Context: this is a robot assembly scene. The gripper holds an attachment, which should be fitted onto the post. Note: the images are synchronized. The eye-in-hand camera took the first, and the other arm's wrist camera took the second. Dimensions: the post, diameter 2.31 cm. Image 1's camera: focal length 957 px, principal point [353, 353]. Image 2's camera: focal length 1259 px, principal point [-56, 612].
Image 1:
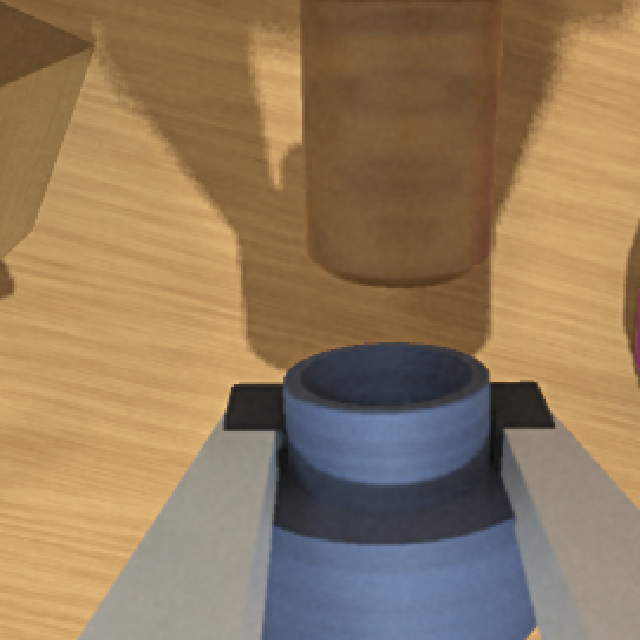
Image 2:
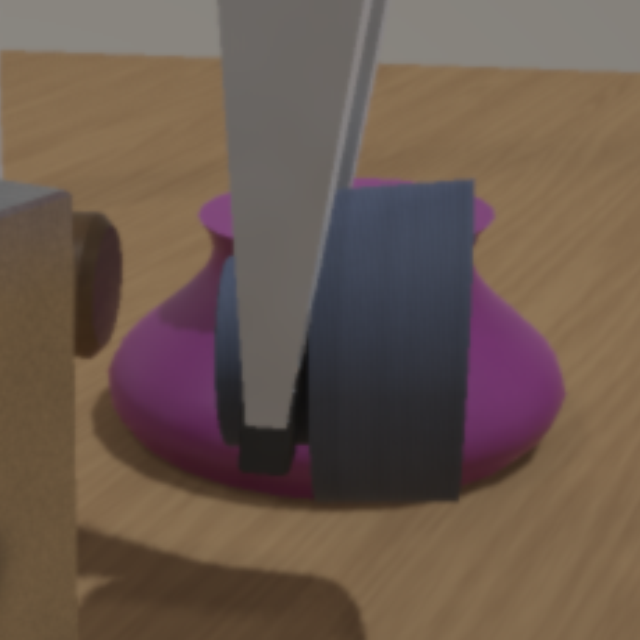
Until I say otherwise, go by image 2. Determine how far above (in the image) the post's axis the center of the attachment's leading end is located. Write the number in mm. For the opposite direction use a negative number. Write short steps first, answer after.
Leading end at [228, 352], post at [108, 287]
Gap along the axis ≈ 19.9 mm
Pushed straight on, it lands at [106, 344]
Its miss has a component of 57.6 px down in the image
Scale that way ≈ 6.3 px/mm
Offset = 57.6 / 6.3 = 9.1 mm
Answer: -9.1
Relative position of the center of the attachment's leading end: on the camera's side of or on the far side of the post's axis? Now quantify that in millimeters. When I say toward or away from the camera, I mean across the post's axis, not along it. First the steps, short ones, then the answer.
Image 2: leading end at [228, 352], post at [108, 287]
Image 1: leading end at [386, 373], post at [397, 262]
Let g be the gap along the axis, d the offset away from image 2's camera, and s the offset downward in image 2
s ≈ 9.1 mm
In image 2 it looks 19.9 mm out along the axis: 0.97 g + 0.24 d - 0.01 s = 19.9
In image 1 it looks -1.4 mm across the axis (right is positive): 0.92 d - 0.38 s = -1.4
Solving: g = 20.1 mm, d = 2.2 mm
Answer: far side, 2.2 mm
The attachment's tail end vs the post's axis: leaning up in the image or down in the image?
up
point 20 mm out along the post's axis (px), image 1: [395, 403]
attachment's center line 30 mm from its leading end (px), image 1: [391, 555]
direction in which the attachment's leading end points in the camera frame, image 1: [-0.04, -0.95, -0.32]
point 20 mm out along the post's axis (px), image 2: [232, 293]
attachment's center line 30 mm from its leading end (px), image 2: [429, 345]
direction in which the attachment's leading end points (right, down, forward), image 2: [-0.94, -0.04, 0.35]
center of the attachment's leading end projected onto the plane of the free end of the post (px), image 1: [387, 241]
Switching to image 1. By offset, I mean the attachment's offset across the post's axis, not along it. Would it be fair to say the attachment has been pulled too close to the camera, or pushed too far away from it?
pushed
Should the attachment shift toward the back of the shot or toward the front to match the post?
Toward the front
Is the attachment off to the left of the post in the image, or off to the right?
It's off to the left.
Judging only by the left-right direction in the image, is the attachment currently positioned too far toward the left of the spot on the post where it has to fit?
Yes
